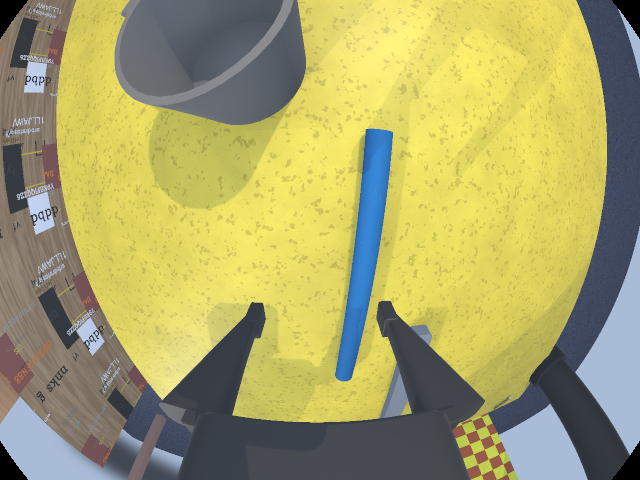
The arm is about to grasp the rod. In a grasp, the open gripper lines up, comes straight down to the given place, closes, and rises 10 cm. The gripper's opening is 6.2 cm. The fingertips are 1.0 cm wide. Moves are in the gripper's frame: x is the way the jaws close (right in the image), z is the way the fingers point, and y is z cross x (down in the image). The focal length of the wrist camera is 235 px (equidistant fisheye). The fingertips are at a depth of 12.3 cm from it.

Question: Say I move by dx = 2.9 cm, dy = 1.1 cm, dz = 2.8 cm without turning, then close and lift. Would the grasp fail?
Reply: Yes.

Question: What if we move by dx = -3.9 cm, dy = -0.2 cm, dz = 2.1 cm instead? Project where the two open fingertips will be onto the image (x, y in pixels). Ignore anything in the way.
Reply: (214, 286) and (307, 288)

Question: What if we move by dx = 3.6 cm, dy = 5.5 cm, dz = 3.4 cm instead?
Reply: (327, 339) and (402, 334)

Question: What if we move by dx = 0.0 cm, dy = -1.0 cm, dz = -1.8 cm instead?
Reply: (254, 318) and (387, 316)

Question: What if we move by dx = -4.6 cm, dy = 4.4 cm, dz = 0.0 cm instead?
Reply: (211, 355) and (298, 362)

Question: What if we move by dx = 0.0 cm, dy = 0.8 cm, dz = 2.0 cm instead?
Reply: (272, 302) and (369, 301)

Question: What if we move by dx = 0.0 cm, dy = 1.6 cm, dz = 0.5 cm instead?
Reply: (269, 327) and (372, 326)
